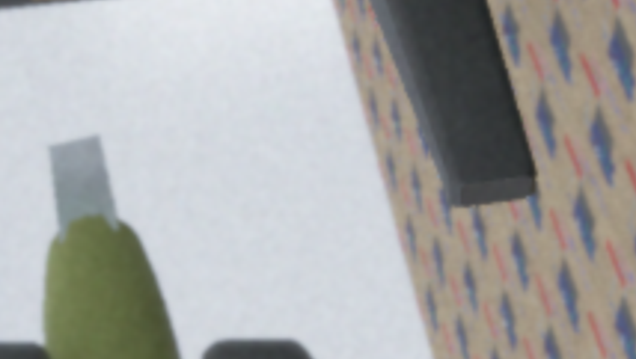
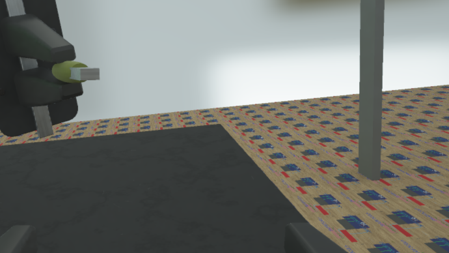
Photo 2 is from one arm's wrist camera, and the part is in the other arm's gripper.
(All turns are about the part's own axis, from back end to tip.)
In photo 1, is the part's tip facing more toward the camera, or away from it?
away

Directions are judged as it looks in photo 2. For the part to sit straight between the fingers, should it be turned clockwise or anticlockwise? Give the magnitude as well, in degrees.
anticlockwise, 11°
